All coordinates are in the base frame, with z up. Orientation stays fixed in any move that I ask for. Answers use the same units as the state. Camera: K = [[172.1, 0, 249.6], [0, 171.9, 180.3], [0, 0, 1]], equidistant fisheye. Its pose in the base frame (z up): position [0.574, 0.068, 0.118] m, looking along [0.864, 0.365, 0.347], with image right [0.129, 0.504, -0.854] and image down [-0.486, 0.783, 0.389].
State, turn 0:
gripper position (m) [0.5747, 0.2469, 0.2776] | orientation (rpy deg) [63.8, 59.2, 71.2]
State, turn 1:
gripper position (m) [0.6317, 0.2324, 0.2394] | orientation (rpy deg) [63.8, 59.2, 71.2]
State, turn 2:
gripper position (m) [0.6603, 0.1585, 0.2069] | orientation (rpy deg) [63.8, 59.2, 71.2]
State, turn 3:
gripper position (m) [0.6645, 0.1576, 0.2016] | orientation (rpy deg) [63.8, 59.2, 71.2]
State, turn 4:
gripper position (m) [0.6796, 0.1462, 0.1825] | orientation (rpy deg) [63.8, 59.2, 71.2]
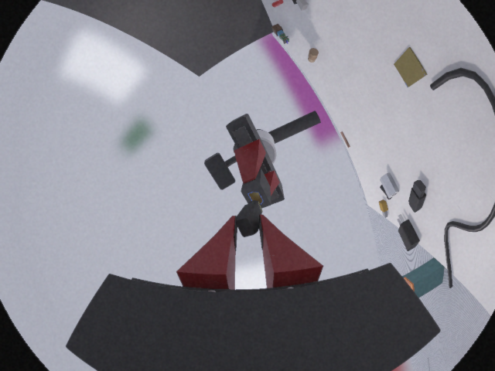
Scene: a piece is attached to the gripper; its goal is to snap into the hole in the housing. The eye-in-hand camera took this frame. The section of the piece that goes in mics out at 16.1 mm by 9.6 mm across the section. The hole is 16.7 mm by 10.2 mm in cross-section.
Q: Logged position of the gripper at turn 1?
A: [0.6317, 0.2324, 0.2394]
